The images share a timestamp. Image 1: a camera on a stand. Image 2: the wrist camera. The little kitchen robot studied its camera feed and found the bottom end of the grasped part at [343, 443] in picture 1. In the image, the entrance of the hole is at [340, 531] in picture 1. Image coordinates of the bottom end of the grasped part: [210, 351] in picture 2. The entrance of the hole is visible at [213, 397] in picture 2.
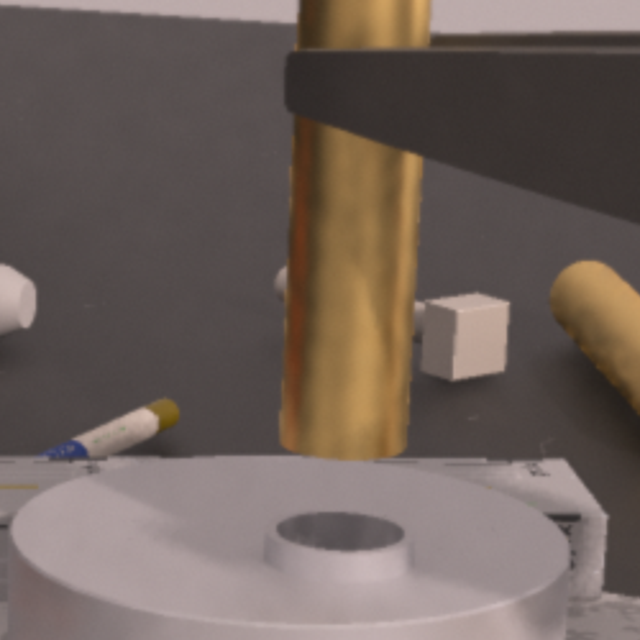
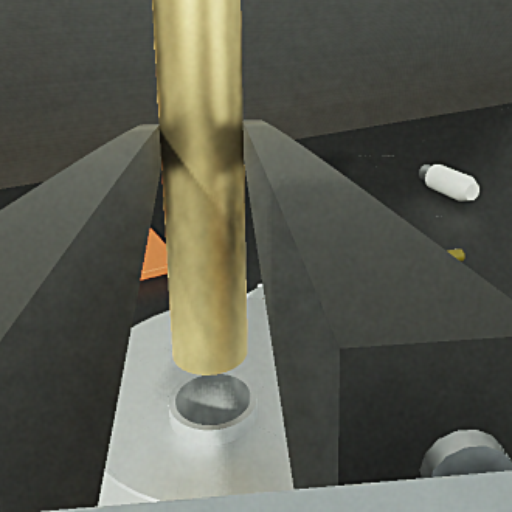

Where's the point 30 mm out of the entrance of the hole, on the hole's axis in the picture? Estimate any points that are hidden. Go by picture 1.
[348, 363]
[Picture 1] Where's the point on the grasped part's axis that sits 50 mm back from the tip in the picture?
[357, 153]
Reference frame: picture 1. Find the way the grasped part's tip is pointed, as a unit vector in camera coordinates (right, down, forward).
[-0.04, 0.95, 0.32]
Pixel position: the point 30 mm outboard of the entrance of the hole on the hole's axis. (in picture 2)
[209, 308]
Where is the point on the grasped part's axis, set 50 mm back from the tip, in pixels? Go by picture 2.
[203, 189]
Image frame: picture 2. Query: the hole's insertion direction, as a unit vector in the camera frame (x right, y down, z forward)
[0.02, 0.97, 0.25]
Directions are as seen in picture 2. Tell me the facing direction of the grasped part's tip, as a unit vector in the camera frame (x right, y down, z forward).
[0.01, 0.97, 0.26]
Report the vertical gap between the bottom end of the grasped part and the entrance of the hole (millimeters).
16 mm
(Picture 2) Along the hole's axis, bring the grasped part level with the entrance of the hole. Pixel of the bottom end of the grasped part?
[212, 397]
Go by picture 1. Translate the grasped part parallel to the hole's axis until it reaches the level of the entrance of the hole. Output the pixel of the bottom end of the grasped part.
[339, 531]
